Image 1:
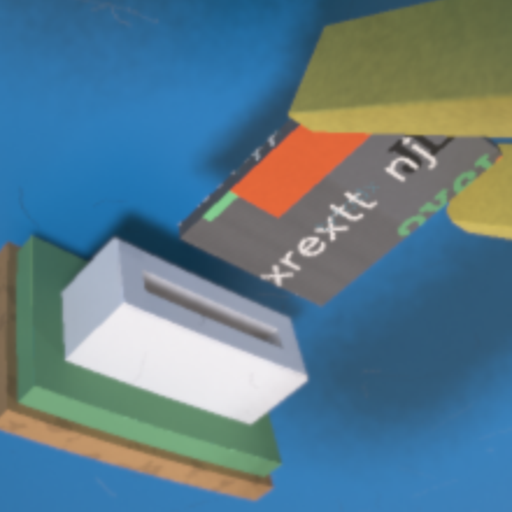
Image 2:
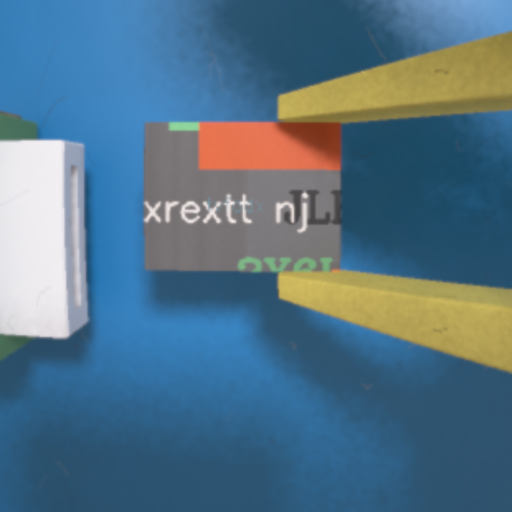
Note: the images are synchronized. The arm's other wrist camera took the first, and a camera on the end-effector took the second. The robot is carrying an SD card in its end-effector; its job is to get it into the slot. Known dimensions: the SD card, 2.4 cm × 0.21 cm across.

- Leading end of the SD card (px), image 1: [252, 269]
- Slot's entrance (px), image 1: [215, 311]
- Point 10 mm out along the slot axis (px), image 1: [261, 271]
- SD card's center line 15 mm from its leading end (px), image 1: [336, 196]
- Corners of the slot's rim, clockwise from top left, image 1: [142, 269], [277, 329], [283, 348], [145, 290]
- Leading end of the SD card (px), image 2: [145, 196]
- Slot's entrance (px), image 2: [75, 237]
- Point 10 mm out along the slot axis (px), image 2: [127, 238]
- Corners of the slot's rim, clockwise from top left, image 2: [71, 165], [77, 165], [81, 305], [74, 309]
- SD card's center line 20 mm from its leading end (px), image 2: [266, 196]
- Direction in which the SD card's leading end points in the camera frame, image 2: [-1.00, 0.00, -0.04]
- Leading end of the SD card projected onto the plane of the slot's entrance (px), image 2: [60, 195]
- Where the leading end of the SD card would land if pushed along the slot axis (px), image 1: [180, 335]
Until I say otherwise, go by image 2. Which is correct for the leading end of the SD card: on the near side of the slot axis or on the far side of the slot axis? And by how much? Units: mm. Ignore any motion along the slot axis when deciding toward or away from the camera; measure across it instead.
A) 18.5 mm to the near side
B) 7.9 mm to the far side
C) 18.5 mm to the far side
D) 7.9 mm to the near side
D
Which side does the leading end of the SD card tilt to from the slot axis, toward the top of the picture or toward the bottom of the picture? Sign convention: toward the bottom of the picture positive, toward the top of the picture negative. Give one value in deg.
-0.3
